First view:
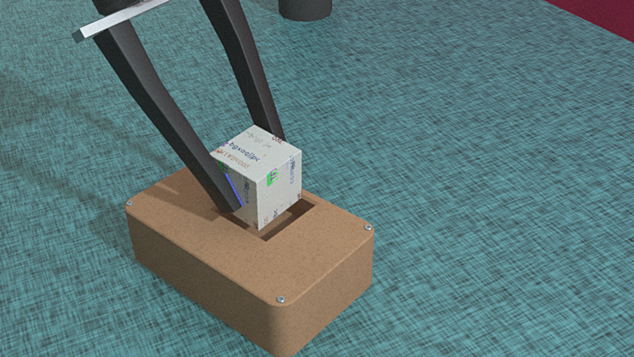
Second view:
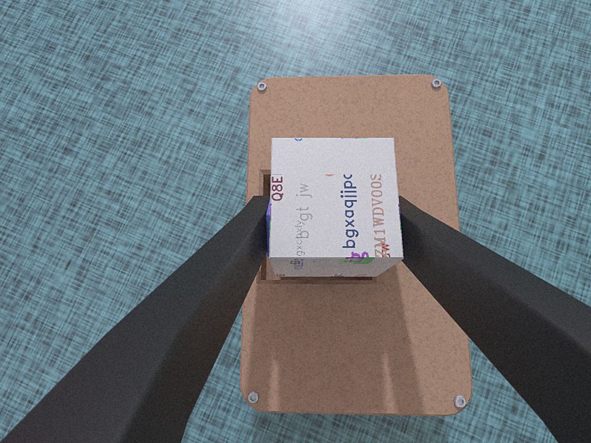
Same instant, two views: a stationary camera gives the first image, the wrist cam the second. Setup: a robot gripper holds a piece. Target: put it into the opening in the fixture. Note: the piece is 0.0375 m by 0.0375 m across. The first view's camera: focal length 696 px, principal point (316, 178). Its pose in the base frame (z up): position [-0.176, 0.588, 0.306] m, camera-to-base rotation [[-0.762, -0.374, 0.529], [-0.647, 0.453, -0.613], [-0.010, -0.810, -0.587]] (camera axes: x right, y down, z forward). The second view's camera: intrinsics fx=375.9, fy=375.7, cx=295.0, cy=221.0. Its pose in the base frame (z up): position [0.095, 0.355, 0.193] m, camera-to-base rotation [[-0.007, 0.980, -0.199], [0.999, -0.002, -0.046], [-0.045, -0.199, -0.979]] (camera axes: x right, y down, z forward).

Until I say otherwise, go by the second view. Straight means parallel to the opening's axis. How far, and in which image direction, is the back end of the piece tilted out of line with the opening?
3° to the right
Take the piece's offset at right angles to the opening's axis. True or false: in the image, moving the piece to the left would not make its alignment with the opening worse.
True
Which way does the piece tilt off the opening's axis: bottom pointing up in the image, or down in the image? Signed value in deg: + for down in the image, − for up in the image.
+5
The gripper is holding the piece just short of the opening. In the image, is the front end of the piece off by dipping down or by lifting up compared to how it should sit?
down
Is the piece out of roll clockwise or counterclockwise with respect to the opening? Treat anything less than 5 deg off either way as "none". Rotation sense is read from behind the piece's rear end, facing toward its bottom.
none
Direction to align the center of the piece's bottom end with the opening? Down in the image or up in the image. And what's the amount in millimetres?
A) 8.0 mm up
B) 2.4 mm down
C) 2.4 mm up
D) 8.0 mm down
C
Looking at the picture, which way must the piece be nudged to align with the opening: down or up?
Up
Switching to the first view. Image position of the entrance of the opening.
(264, 206)
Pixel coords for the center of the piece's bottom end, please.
(257, 200)
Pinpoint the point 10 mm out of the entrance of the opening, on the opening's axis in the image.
(263, 193)
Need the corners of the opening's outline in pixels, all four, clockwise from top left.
(213, 209), (263, 176), (315, 203), (265, 239)
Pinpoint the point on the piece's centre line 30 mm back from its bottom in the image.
(255, 161)
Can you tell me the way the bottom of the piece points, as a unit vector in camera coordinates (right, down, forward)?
[-0.02, 0.76, 0.65]
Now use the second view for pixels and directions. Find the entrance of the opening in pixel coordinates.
(315, 224)
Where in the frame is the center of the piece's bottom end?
(324, 228)
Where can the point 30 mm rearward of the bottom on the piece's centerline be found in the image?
(332, 203)
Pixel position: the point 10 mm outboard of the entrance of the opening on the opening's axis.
(316, 219)
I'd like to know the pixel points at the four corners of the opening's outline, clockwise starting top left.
(263, 173), (369, 172), (372, 280), (260, 279)
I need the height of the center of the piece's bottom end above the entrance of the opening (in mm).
5.4 mm
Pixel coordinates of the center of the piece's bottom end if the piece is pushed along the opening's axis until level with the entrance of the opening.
(324, 230)
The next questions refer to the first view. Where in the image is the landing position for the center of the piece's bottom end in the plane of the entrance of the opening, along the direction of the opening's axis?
(257, 207)
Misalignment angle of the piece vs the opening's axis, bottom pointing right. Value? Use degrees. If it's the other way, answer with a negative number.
-1
